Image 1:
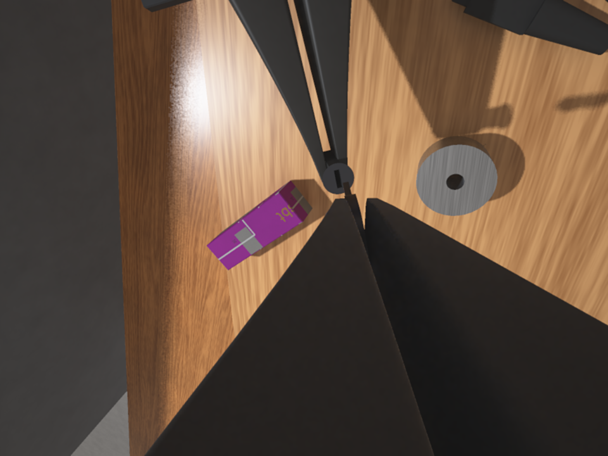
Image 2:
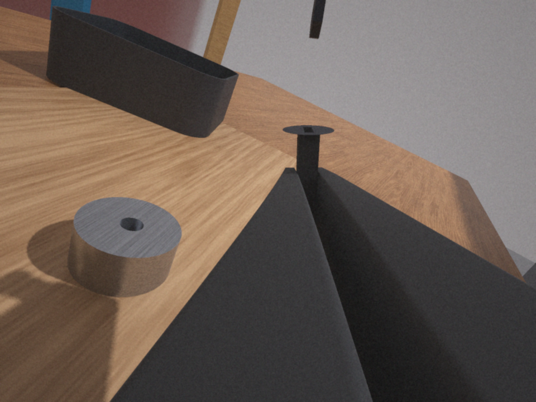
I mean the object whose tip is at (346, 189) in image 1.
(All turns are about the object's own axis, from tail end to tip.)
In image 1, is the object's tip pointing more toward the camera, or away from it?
Away

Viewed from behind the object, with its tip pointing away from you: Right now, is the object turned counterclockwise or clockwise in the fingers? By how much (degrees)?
10.6° counterclockwise

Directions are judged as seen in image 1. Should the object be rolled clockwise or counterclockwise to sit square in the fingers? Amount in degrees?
10.6° clockwise

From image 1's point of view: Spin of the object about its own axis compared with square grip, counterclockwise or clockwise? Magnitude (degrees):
10.6° counterclockwise
